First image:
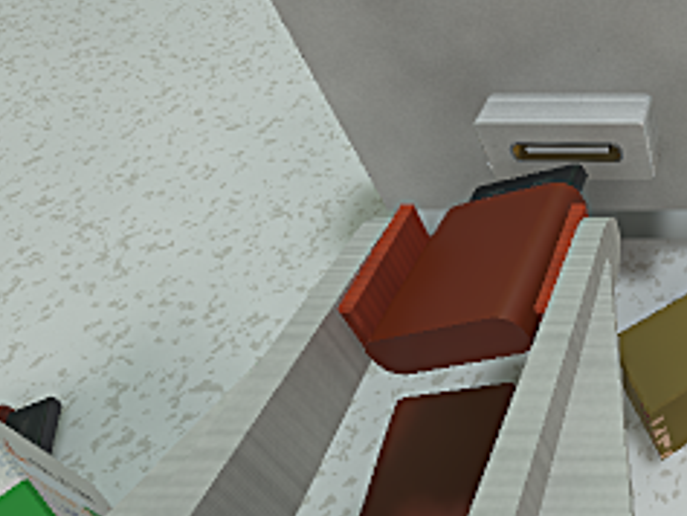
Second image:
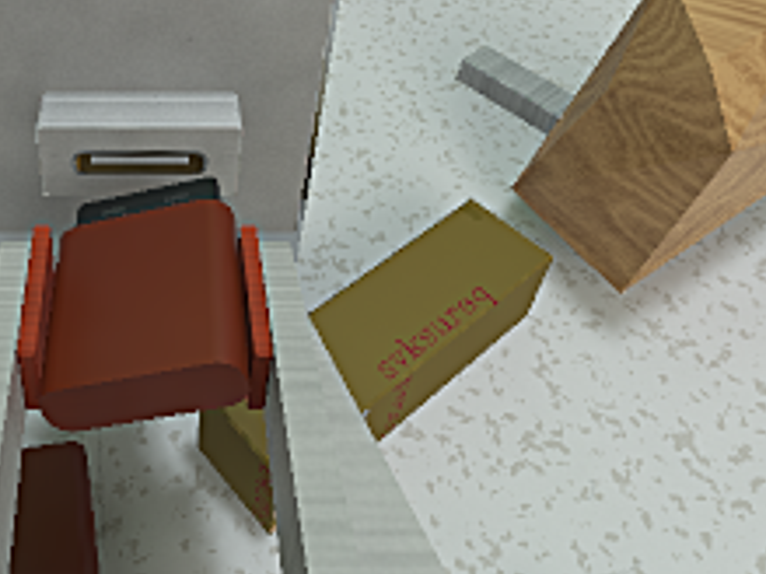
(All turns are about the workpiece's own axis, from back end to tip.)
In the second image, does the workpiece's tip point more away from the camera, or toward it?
away

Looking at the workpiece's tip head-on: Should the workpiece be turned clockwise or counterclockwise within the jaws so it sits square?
counterclockwise

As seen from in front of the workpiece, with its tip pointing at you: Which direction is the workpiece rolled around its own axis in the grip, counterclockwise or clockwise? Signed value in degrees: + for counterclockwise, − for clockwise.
-17.7

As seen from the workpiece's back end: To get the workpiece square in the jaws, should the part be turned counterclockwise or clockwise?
clockwise

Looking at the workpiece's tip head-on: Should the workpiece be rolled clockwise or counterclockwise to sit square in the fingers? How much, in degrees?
17.7 degrees counterclockwise

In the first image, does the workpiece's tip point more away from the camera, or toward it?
away
